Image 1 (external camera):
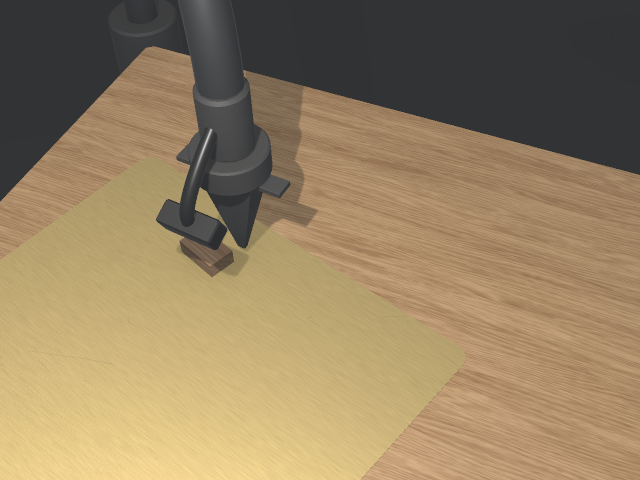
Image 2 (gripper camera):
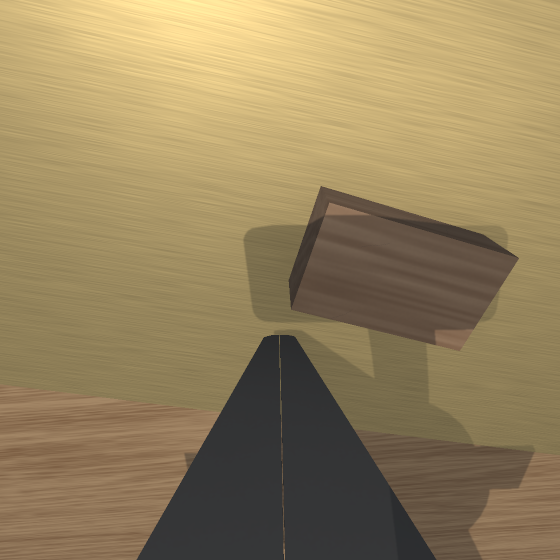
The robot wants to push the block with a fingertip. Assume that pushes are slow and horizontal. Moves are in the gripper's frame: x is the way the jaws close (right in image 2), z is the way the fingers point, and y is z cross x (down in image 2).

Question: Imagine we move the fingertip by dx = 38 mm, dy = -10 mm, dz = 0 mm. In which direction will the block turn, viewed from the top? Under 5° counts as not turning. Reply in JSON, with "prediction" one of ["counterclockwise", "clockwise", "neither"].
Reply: {"prediction": "counterclockwise"}
